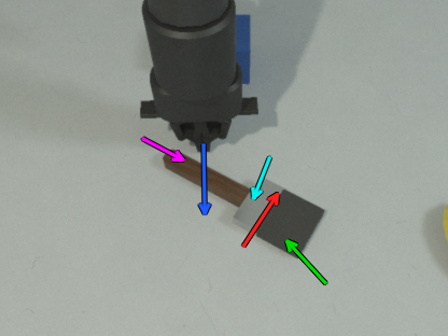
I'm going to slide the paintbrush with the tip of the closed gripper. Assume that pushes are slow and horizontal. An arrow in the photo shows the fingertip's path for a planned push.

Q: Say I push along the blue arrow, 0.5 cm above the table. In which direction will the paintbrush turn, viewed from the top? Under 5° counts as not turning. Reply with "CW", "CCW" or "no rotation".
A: CCW

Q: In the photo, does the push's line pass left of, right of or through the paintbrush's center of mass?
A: Left of it

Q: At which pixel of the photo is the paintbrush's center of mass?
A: (251, 202)

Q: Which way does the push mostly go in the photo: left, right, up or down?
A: down
